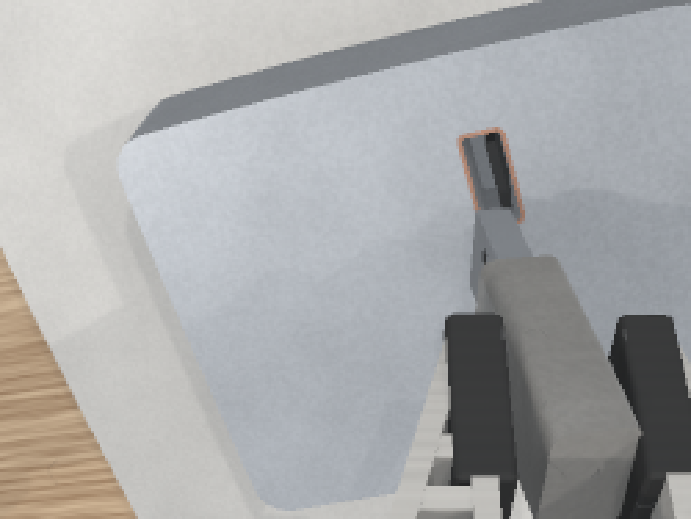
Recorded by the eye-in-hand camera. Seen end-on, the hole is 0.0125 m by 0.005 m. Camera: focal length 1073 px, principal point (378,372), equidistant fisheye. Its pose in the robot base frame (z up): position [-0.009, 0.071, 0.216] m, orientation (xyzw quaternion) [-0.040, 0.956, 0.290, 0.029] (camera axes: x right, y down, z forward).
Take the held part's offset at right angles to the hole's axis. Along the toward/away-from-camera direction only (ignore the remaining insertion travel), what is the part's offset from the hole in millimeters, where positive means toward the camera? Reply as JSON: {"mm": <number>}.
{"mm": -8.2}

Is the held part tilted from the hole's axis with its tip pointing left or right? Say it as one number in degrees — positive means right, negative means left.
-14

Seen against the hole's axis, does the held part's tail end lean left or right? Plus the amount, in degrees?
14° right

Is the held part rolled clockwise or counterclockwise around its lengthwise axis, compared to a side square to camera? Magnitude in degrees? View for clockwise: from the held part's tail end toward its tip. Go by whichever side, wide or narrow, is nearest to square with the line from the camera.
23° clockwise

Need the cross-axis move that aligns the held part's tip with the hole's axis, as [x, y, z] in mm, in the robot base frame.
[0.5, -8.3, 0.0]

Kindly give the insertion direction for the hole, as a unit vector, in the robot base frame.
[0.00, 0.00, -1.00]

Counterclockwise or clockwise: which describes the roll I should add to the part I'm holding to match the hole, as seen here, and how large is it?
Counterclockwise, 17°.

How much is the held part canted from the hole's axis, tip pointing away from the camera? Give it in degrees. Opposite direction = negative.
-11

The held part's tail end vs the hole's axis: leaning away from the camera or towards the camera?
Away

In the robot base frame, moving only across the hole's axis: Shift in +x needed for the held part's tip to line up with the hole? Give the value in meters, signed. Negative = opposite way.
0.0005

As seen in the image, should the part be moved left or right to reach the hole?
Right

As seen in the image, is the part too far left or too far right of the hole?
Too far left
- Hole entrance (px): (491,179)
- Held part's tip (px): (488,246)
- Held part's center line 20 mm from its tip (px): (532,349)
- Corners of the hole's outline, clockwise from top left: (460,139), (499,130), (522,219), (484,227)
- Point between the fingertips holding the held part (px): (551,362)
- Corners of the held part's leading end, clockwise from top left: (475,209), (510,206), (501,282), (468,285)
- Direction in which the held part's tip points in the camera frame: [-0.18, -0.67, 0.72]
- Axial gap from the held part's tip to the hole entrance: 0.0025 m
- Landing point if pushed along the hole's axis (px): (488,238)
